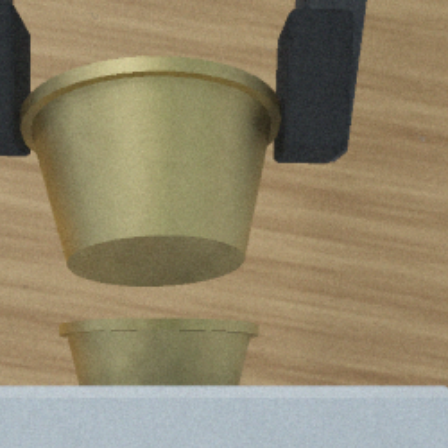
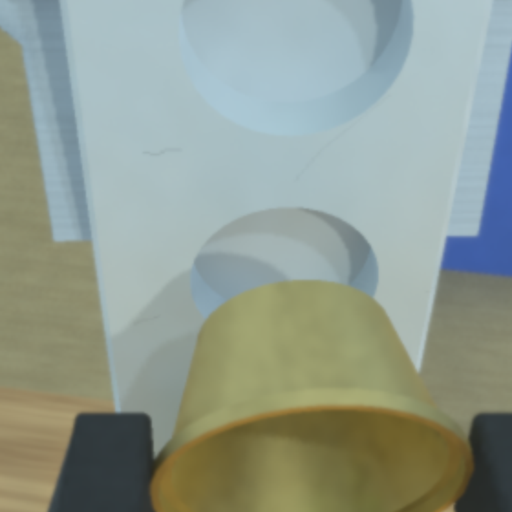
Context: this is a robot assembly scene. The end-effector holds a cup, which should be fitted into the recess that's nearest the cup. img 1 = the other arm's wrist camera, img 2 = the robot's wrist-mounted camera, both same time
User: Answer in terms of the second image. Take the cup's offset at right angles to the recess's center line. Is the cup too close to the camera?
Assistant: Yes.

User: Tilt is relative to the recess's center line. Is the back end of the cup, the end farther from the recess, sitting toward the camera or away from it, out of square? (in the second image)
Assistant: Away from it

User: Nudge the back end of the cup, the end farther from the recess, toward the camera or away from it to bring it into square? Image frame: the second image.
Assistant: Toward the camera
